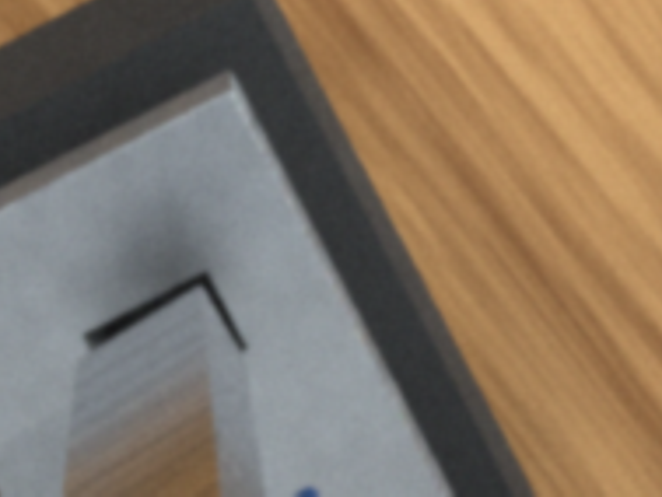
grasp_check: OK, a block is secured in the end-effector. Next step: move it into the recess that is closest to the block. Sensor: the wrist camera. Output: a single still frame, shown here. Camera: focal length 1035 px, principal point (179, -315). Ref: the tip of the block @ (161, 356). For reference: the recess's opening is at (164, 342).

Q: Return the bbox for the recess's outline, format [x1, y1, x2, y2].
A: [81, 270, 248, 414]
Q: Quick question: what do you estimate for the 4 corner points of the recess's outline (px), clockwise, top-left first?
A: (81, 334), (206, 270), (248, 349), (122, 414)
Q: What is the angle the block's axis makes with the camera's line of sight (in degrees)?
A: 32
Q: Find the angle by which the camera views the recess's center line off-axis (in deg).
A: 33
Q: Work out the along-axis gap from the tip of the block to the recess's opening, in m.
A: 0.0082
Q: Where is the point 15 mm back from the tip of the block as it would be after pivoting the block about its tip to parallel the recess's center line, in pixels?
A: (157, 442)
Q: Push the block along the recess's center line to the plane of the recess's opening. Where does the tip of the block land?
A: (162, 317)
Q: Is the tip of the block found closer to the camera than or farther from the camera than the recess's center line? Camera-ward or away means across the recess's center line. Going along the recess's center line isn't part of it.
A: Closer
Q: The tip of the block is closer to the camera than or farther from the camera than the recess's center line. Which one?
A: Closer
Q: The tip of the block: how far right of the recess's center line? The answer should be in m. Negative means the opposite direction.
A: -0.0004
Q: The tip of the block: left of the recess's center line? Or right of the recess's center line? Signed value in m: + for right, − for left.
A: -0.0004
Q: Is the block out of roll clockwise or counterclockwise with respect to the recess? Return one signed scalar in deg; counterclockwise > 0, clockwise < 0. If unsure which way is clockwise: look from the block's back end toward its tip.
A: 3
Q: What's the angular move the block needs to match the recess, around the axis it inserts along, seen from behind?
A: 3 degrees clockwise
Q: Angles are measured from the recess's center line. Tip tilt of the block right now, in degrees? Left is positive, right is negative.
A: +2°
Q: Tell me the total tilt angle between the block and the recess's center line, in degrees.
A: 3
